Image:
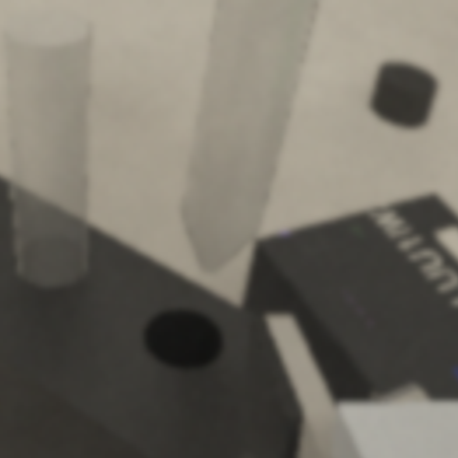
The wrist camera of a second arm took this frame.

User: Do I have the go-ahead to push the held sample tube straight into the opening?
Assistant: No. Swing the held sample tube's back end 2.7 degrees left, pivoting on its tip. Shift the held sample tube 2.4 mm left and 7.8 mm towards the camera. Then slide it straight in.
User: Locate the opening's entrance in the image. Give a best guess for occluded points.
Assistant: (183, 338)
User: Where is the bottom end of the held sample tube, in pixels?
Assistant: (209, 267)
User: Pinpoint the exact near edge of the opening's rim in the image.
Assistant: (178, 369)
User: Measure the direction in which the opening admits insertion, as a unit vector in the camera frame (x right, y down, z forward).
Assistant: [-0.04, 0.66, 0.75]
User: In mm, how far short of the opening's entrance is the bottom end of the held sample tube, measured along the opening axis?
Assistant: 9.5 mm
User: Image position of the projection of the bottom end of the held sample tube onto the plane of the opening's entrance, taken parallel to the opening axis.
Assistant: (202, 307)
